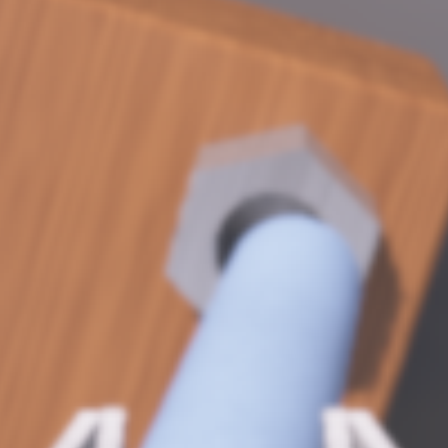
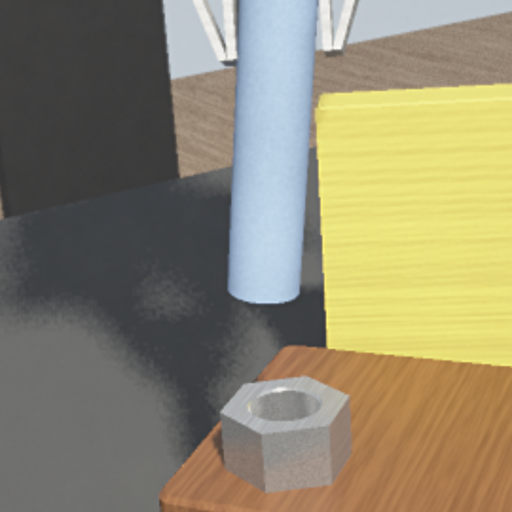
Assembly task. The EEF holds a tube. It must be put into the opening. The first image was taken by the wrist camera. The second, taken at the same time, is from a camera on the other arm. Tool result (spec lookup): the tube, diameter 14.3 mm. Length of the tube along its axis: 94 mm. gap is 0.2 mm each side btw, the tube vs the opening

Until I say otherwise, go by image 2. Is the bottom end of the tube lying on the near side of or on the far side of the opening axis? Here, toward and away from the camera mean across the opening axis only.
Near side
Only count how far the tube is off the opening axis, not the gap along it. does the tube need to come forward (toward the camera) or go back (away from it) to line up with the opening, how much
back, 4.7 mm
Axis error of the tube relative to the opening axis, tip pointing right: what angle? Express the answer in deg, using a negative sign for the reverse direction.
-6
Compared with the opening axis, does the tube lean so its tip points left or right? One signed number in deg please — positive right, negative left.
-6
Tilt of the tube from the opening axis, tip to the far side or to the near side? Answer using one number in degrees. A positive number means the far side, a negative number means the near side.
1
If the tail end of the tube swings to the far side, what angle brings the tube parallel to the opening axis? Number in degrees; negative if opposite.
1
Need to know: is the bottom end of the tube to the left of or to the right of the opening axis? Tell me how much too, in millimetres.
Left, 2.7 mm
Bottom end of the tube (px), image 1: (294, 282)
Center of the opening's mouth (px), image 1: (272, 250)
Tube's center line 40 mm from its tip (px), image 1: (247, 428)
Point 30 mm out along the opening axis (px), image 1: (273, 332)
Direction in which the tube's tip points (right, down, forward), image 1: [0.14, -0.13, 0.98]
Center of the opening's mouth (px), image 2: (284, 403)
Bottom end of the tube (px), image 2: (263, 289)
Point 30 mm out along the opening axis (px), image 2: (276, 270)
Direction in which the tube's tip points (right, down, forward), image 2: [-0.01, 0.91, 0.41]
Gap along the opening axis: 28.0 mm
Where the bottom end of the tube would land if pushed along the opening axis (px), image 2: (272, 414)
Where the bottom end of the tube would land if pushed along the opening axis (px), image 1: (291, 212)
